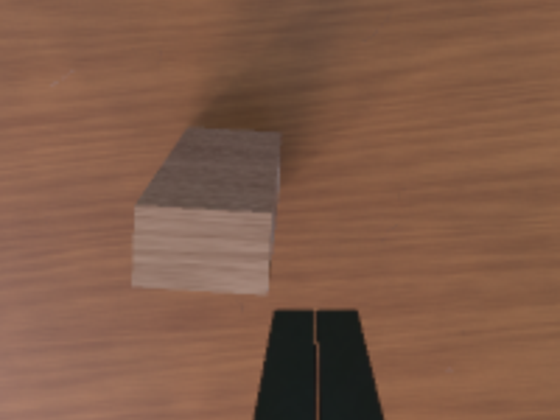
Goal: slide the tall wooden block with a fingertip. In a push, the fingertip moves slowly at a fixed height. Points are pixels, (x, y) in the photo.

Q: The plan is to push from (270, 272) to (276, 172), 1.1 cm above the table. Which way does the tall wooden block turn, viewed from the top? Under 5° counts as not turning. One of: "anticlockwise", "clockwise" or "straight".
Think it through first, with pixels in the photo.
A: In the photo, it goes mostly up.
The center of mass is at (220, 196). Projected to the push's height, it's at (231, 165).
The push's line passes right of the center of mass.
Pushing up, right of the center of mass, turns it counterclockwise.
Answer: anticlockwise
